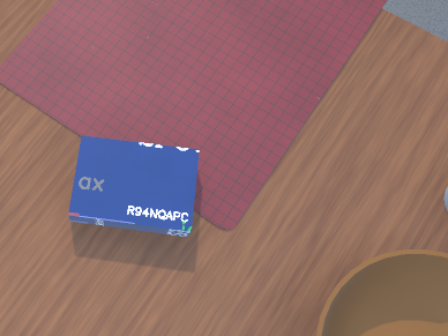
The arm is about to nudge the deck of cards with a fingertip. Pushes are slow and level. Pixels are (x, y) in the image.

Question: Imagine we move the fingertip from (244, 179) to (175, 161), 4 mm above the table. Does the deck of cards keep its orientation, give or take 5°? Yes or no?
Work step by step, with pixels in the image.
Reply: In the image, it goes mostly left.
The center of mass is at (133, 185).
The push's line passes above the center of mass.
Pushing left, above the center of mass, turns it counterclockwise.
Answer: No
